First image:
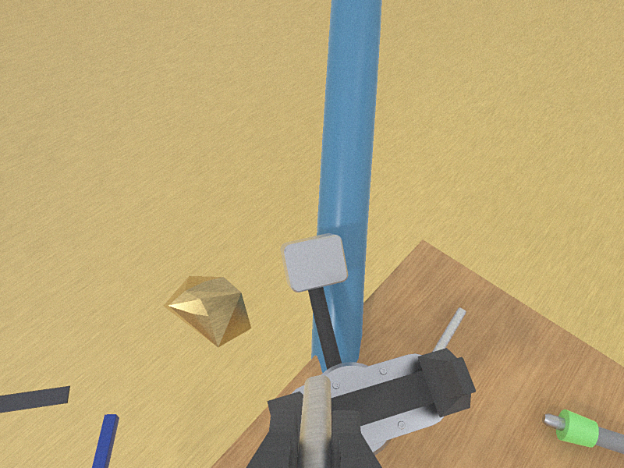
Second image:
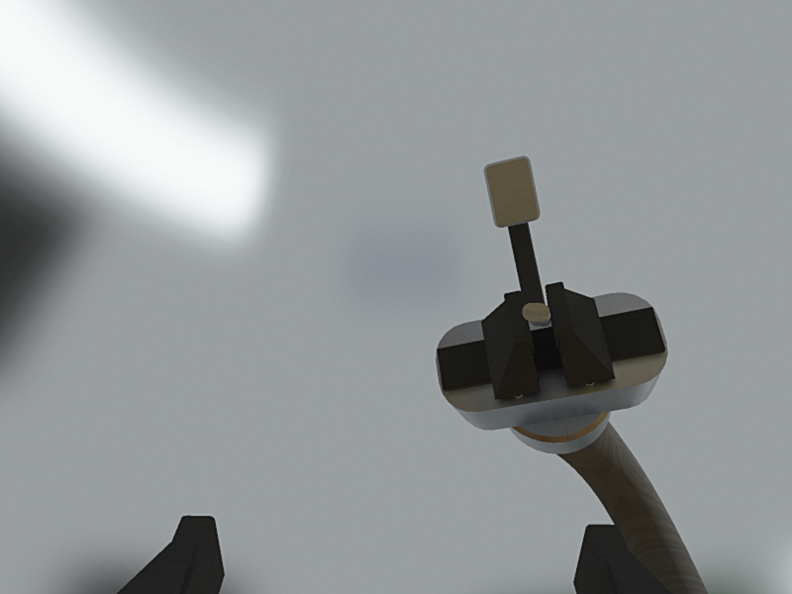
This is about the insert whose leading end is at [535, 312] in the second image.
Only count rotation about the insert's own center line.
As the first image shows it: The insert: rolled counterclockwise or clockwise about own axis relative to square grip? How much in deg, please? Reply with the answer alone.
Counterclockwise, 15 deg
